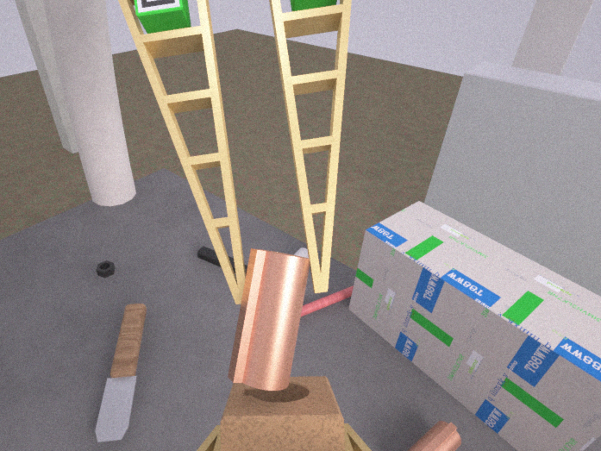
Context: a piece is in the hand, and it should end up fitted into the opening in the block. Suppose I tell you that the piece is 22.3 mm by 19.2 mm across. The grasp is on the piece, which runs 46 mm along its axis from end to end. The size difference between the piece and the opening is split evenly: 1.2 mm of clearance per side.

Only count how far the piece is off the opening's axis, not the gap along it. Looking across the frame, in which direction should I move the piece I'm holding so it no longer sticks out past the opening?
To the right.

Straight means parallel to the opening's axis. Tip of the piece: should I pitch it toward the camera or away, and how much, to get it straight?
Toward, 2°

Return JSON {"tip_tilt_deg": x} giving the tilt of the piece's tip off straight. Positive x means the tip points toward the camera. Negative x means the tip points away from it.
{"tip_tilt_deg": -2}

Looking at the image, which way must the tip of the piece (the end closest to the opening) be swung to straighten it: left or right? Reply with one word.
right

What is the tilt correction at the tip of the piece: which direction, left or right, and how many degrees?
Right, 12°

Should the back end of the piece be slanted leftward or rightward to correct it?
It should be slanted leftward.

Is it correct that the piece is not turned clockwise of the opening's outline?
Yes

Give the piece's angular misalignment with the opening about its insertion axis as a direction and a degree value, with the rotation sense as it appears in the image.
anticlockwise 30 deg

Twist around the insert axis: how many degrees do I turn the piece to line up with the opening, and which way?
30°, clockwise

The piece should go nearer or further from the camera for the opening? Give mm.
Further, 7 mm.
